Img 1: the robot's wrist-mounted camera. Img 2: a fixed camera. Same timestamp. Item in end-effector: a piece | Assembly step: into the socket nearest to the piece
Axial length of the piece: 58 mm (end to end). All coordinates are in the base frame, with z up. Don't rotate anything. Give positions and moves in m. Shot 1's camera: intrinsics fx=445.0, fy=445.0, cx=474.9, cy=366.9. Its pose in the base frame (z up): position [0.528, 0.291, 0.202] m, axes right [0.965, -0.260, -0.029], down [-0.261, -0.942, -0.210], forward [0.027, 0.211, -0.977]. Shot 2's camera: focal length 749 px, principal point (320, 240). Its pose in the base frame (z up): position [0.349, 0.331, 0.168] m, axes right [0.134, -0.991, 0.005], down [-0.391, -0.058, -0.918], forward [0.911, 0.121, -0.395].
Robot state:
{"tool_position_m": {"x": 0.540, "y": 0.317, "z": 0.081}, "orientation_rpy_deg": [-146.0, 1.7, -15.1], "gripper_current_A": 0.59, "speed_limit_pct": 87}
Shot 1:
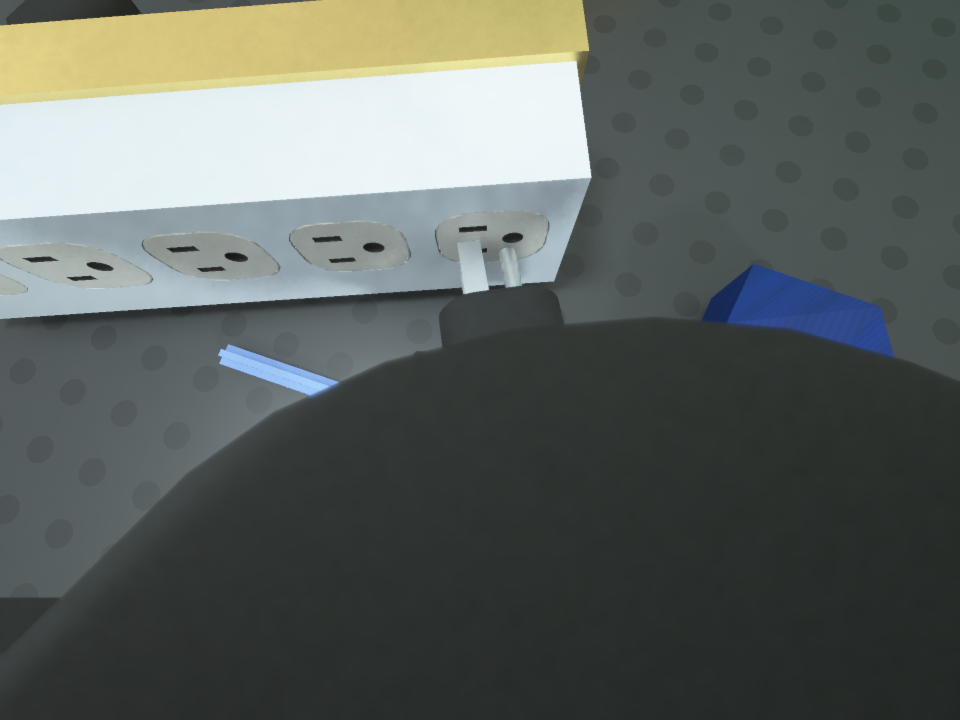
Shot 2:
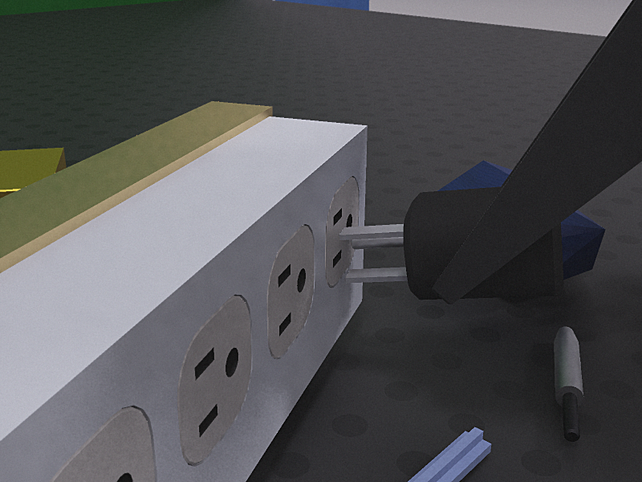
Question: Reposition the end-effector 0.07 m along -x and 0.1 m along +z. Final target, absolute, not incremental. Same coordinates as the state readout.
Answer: {"x": 0.470, "y": 0.317, "z": 0.181}
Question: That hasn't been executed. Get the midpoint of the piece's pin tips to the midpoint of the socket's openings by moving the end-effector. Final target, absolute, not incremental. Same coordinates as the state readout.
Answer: {"x": 0.542, "y": 0.319, "z": 0.085}
